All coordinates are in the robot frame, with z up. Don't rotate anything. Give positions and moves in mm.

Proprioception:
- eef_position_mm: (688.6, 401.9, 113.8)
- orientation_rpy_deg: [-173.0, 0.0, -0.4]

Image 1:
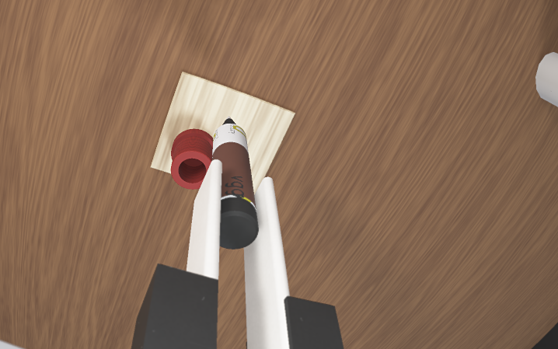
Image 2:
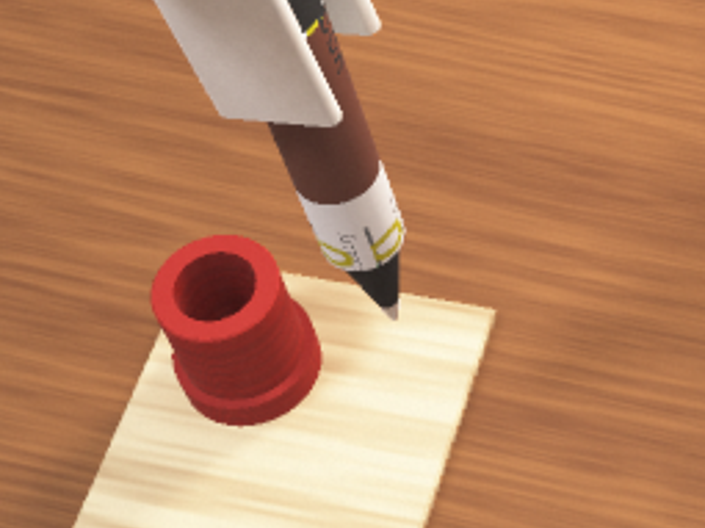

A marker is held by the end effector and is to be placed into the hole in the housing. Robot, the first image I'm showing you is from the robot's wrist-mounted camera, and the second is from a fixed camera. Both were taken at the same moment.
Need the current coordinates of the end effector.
(688.6, 401.9, 113.8)
